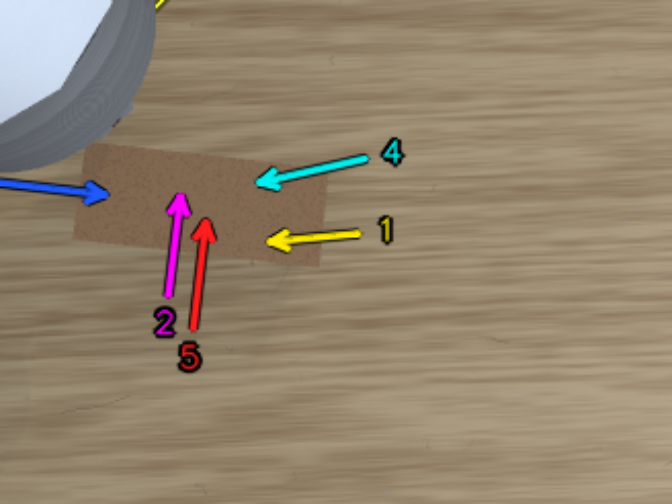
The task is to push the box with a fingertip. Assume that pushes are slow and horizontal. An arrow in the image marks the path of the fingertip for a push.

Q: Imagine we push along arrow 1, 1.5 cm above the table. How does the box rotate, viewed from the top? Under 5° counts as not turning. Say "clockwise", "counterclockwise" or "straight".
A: clockwise
